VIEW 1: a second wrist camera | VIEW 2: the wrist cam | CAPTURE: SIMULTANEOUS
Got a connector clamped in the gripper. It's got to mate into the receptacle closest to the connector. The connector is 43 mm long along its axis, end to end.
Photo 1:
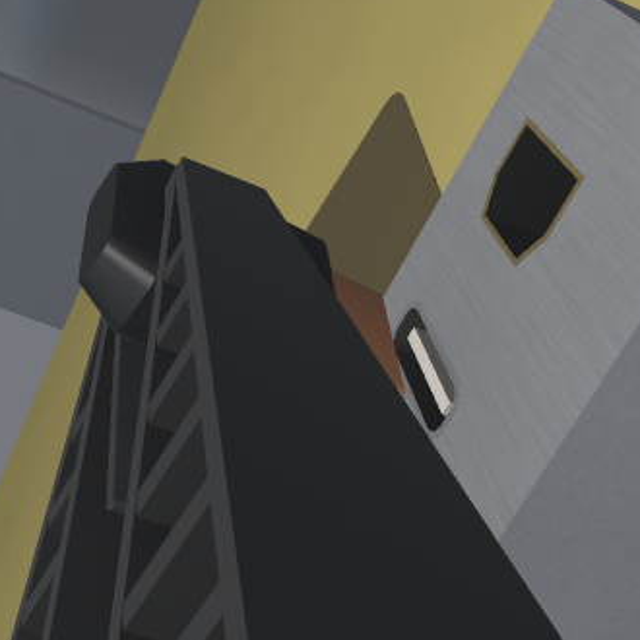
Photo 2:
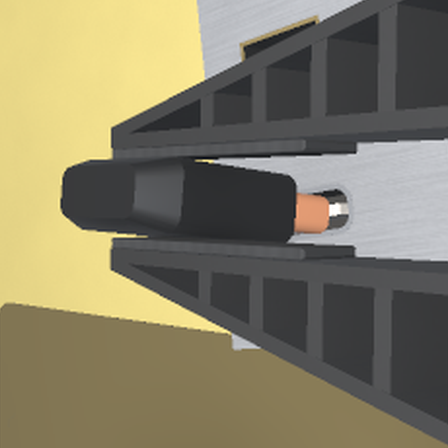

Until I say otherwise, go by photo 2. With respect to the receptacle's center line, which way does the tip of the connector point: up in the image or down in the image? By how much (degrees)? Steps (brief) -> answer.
Tip at [280, 214]
30 mm back along its center line: [157, 199]
If it were straight, that would be at [157, 215]
The difference has a component of 16.7 px up in the image
At about 6.06 px/mm, that's 16.7 / 6.06 = 2.8 mm
Its tail end leans asin(2.8 / 30) = 5° that way, so its tip points down in the image
=> 5 deg down
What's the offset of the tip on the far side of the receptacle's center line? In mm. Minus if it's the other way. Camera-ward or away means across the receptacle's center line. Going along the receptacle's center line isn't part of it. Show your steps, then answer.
Photo 2: tip at [280, 214], receptacle at [298, 215]
Photo 1: tip at [380, 357], receptacle at [422, 366]
Let g be the gap along the axis, d the offset away from photo 2's camera, and s the offset downward in photo 2
s ≈ -0.2 mm
In photo 2 it looks 3.1 mm out along the axis: 0.64 g + 0.77 d = 3.1
In photo 1 it looks 5.5 mm out along the axis: 0.88 g + 0.39 d + 0.26 s = 5.5
Solving: g = 7.2 mm, d = -1.9 mm
=> -1.9
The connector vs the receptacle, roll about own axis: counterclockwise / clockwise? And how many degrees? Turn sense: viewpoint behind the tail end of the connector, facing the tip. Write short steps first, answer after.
Across its tip, its midline runs from [279, 232] to [281, 196]
Matched to the receptacle, that would run from [281, 232] to [279, 196]
So it's rolled about 9° clockwise
=> 9 deg clockwise
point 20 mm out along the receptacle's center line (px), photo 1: [292, 316]
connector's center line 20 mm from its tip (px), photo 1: [253, 295]
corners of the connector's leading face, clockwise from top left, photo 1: [382, 288], [408, 400], [378, 434], [355, 319]
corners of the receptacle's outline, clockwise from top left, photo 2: [251, 205], [345, 187], [350, 226], [255, 240]
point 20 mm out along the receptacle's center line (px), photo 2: [222, 216]
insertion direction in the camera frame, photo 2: [0.84, -0.01, 0.55]
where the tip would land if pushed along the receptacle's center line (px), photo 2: [306, 214]
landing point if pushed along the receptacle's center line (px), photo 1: [426, 374]
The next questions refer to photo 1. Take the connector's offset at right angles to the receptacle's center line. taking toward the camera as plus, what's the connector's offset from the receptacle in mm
+1.6 mm
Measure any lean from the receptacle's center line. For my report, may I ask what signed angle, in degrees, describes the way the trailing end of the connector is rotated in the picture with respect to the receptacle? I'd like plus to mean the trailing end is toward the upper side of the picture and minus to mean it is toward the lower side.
+5°
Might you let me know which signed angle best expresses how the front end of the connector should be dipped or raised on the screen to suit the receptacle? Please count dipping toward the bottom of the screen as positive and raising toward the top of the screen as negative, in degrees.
-5°
